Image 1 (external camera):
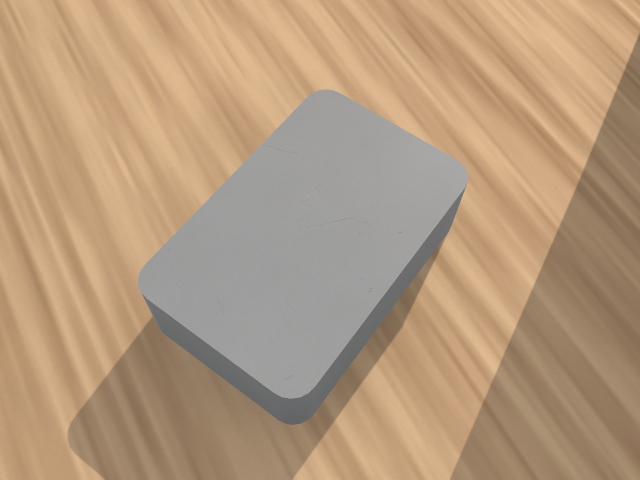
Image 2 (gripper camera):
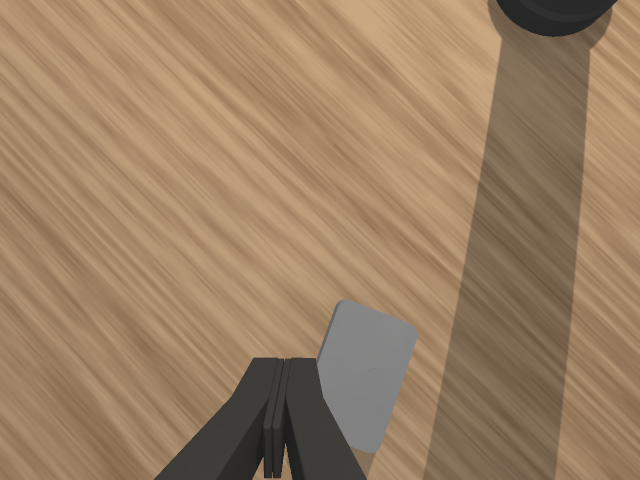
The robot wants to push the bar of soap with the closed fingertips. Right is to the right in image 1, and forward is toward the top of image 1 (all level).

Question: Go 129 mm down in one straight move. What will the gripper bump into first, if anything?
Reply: Nothing
